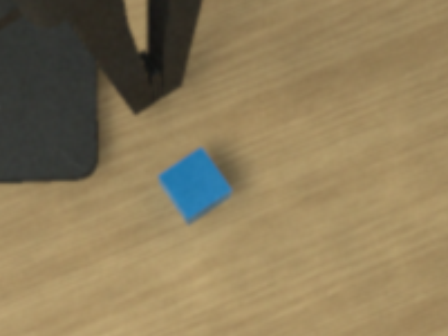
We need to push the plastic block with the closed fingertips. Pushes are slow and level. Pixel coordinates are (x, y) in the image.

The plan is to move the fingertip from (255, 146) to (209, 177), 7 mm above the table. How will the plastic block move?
It slides along with almost no turn.
